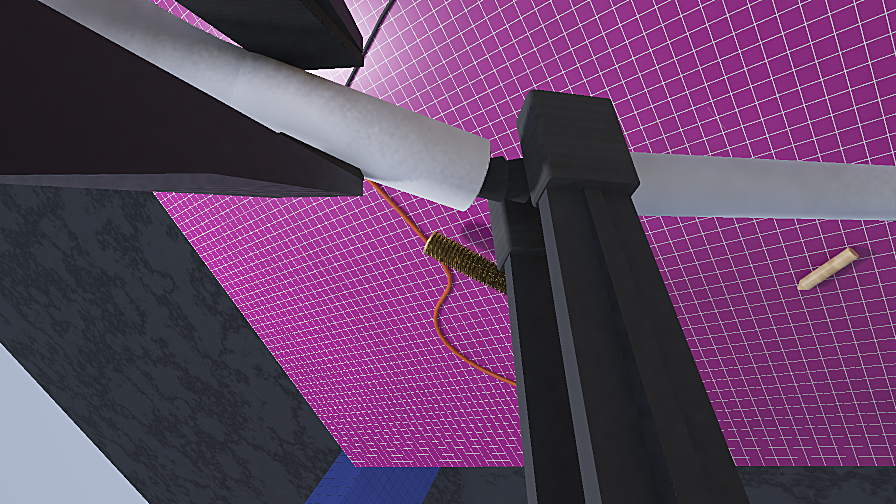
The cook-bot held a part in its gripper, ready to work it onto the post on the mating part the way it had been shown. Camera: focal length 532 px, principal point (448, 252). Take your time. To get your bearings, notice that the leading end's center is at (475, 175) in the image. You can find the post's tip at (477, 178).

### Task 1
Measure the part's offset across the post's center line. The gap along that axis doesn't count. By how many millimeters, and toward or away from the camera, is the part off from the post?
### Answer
7 mm toward the camera.
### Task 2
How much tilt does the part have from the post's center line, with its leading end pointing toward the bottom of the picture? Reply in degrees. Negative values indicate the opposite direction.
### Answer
17
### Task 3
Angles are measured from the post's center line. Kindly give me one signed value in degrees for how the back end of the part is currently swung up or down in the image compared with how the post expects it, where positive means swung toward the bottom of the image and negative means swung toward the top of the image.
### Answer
-17°
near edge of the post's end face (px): (482, 178)
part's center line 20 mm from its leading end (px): (378, 141)
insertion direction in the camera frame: [0.97, 0.00, 0.25]
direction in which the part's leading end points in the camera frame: [0.93, 0.29, 0.24]
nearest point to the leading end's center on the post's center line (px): (466, 178)
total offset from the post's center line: 7 mm
